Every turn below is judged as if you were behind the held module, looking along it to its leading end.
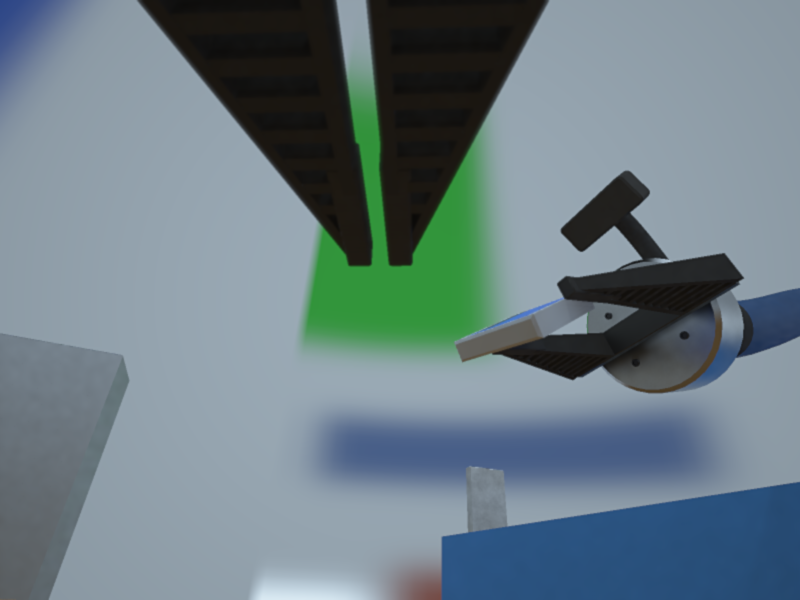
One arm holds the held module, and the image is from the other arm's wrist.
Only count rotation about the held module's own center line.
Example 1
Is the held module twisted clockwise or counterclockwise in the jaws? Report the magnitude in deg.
counterclockwise, 16°
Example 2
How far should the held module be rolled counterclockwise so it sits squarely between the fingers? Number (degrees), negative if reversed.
-16
